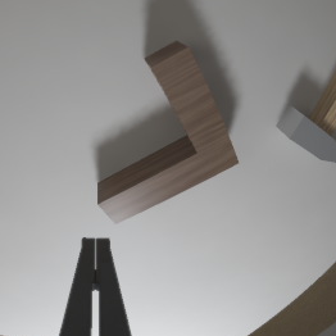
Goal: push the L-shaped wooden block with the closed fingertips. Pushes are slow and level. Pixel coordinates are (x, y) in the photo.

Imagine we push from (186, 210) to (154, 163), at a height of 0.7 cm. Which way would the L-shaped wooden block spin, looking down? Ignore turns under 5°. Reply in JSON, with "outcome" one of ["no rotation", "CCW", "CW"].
{"outcome": "CW"}
